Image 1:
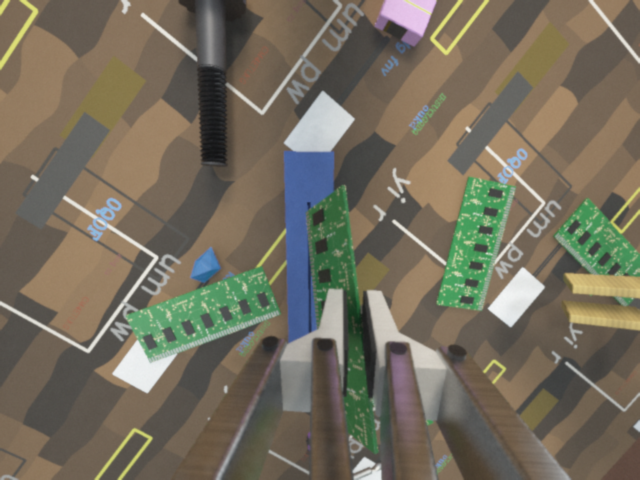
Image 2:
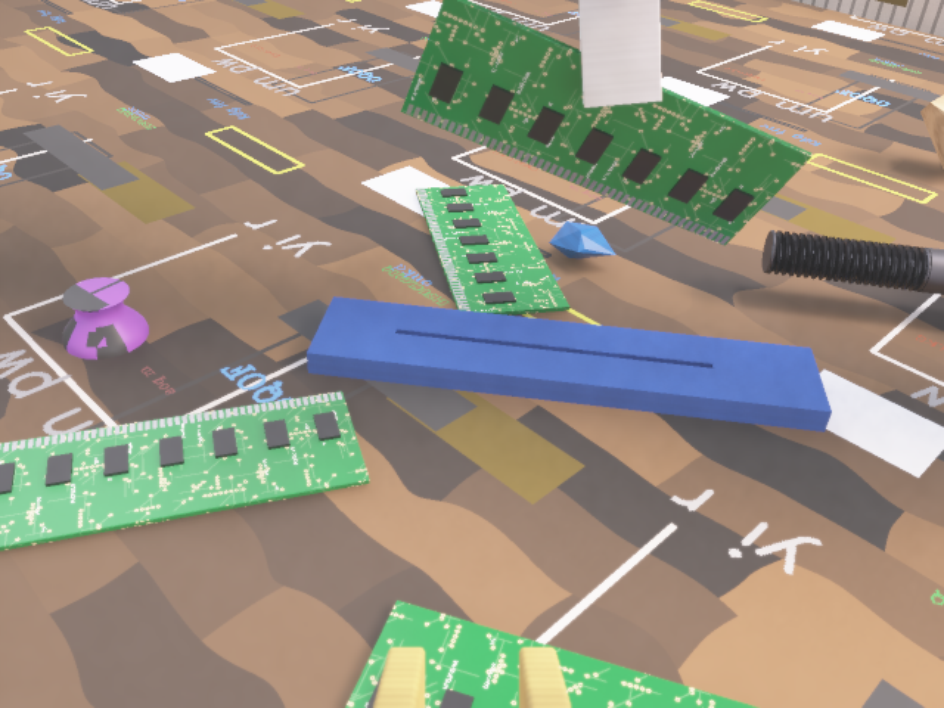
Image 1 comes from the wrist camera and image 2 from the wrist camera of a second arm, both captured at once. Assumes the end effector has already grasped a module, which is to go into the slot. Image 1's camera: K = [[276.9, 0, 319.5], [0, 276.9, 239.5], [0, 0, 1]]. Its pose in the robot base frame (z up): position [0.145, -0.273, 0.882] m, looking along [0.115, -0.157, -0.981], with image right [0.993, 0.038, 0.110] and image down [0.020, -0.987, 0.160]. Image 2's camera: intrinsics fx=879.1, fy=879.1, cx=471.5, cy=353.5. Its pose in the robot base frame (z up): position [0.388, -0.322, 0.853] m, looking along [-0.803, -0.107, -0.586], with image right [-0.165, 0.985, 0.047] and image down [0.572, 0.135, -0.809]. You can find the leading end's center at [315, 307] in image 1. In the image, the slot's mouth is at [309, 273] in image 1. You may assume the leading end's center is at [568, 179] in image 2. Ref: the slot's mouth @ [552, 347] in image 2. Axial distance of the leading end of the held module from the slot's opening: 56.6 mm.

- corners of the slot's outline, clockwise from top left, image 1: [307, 204], [310, 204], [311, 336], [308, 337]
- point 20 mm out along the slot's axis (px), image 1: [312, 282]
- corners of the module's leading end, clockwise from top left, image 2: [411, 112], [716, 238], [716, 243], [409, 116]
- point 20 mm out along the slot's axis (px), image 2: [558, 293]
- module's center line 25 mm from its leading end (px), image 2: [610, 117]
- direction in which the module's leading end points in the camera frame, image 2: [-0.33, 0.48, 0.81]
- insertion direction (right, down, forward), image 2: [-0.05, 0.81, 0.59]
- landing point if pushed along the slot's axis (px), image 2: [548, 345]
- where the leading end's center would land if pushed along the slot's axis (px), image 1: [308, 275]

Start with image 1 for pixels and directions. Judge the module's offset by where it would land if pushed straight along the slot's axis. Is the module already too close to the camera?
No

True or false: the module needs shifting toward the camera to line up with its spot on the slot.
True

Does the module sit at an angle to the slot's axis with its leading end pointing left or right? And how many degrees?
left, 24°

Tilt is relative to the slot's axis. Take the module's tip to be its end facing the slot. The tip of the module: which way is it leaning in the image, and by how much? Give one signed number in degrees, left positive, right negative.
24°

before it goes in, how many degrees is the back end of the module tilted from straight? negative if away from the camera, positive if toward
+16°

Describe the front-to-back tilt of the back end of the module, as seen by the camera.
Leaning toward the camera
